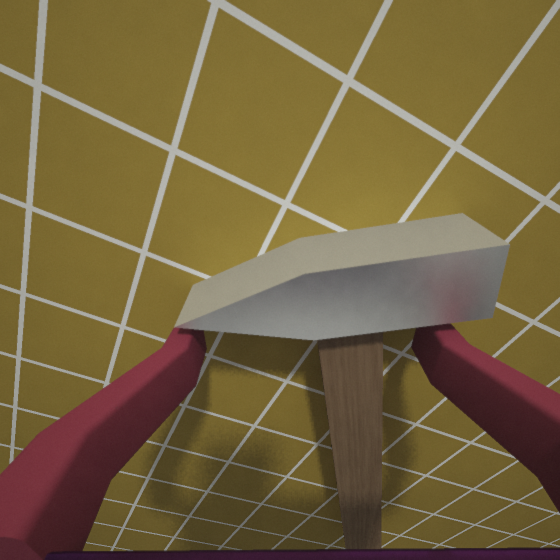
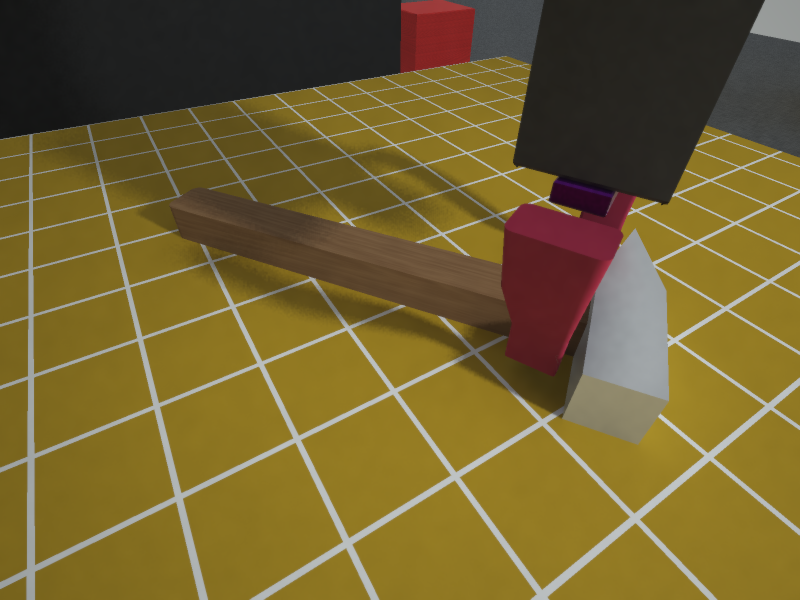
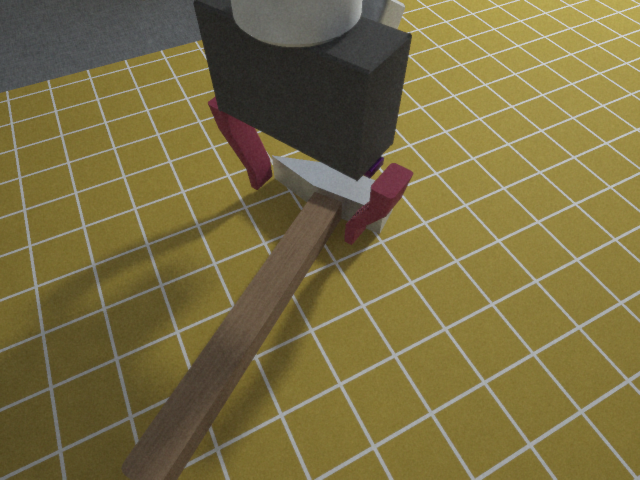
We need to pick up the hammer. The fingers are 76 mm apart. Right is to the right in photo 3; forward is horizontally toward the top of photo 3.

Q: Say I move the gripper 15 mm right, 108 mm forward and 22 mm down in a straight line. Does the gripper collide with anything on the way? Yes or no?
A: Yes
